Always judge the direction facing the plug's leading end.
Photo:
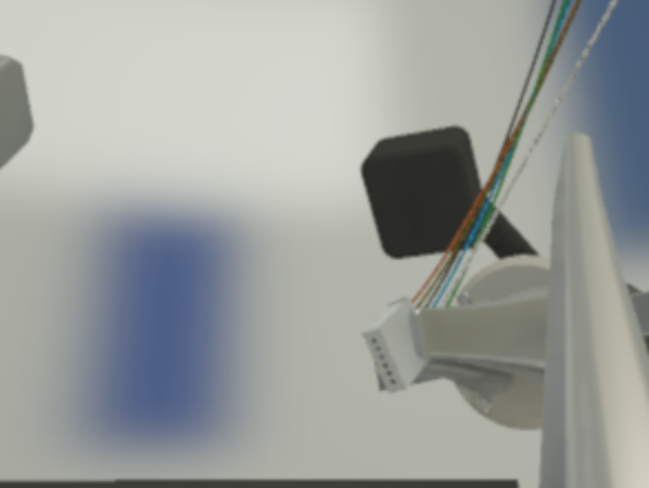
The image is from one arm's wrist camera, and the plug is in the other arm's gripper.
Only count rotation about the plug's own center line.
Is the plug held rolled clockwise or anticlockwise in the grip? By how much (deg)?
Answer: 6 deg anticlockwise
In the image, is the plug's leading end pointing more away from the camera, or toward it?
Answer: toward
